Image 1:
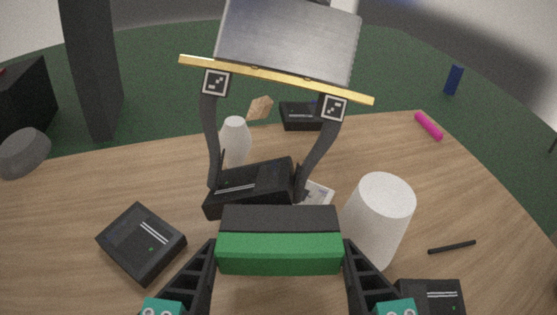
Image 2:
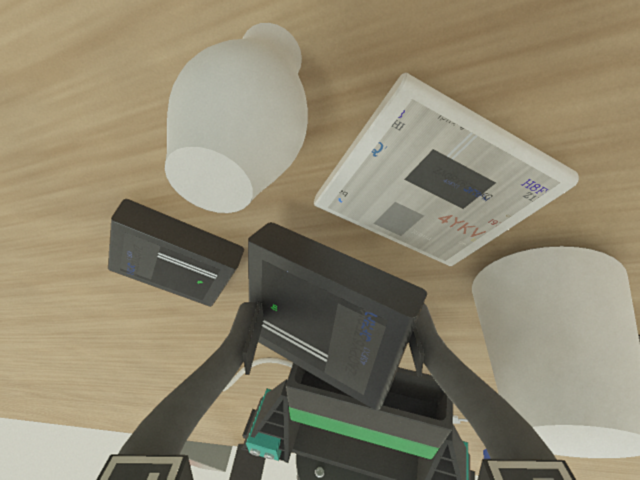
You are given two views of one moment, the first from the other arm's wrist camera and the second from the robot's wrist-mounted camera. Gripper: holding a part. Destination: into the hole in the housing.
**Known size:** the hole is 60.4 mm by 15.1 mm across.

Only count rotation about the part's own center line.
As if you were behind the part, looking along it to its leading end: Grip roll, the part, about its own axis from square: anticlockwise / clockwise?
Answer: Clockwise
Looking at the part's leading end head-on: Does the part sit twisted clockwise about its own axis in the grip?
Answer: No
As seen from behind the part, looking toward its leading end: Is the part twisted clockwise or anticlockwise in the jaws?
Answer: Clockwise
